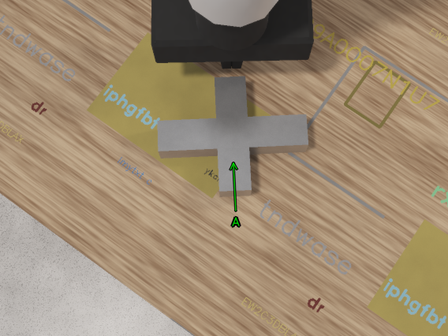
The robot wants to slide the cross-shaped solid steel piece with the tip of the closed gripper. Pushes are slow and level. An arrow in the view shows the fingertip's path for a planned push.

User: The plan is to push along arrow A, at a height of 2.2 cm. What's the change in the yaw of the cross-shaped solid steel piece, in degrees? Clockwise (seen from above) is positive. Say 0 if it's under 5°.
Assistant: 0
